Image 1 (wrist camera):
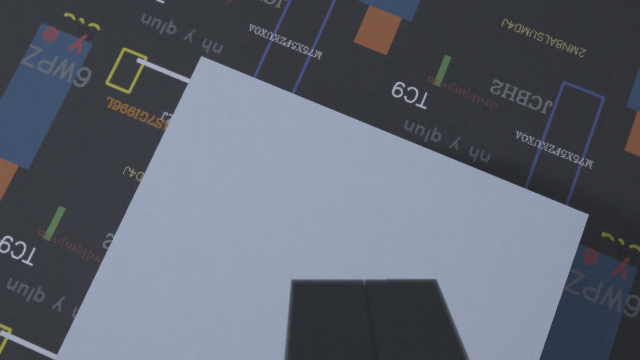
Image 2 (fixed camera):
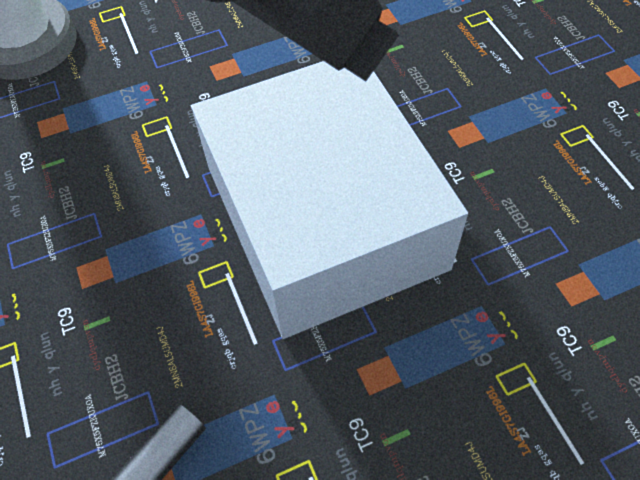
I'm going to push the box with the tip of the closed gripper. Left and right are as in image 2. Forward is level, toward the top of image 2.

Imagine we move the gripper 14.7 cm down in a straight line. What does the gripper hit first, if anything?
The box
